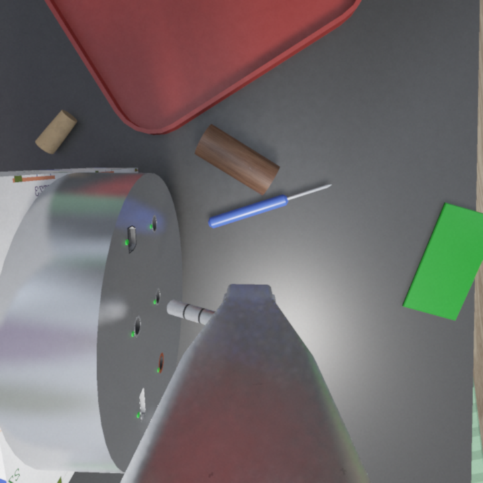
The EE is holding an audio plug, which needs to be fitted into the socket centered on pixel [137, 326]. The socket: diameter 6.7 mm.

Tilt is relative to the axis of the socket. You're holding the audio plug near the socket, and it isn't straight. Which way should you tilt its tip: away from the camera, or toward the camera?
toward
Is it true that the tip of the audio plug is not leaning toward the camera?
Yes
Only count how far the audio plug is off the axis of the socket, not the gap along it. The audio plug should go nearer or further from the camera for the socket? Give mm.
Nearer, 11.7 mm.
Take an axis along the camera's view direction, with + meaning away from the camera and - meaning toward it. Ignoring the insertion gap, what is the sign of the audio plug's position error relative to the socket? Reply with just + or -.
+
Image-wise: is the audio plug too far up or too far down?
Too far up
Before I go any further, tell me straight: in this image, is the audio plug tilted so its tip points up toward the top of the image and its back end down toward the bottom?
Yes
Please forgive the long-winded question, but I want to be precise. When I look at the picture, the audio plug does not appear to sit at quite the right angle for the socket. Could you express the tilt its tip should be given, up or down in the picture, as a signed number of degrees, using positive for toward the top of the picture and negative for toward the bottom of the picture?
-13°
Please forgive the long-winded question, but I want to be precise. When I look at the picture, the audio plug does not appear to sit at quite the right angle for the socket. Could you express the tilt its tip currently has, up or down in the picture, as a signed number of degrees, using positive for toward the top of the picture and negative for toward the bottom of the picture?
+13°
